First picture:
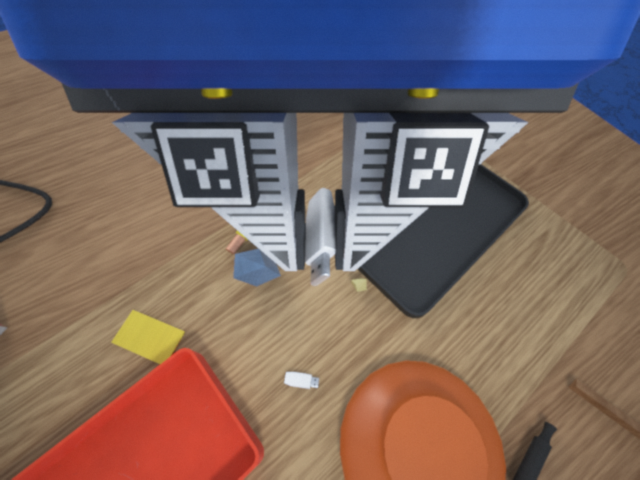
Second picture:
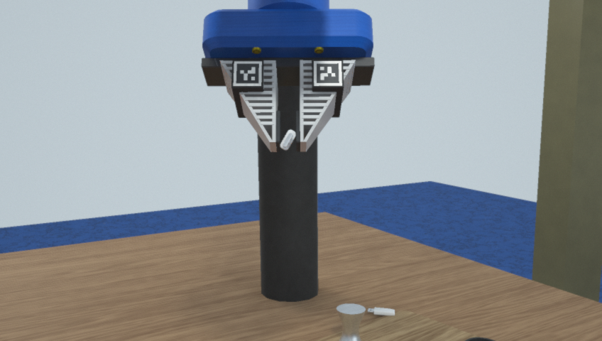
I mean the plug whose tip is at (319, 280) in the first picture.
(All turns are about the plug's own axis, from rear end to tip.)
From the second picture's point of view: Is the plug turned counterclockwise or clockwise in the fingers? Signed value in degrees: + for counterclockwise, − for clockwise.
-30

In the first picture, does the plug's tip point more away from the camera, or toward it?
toward
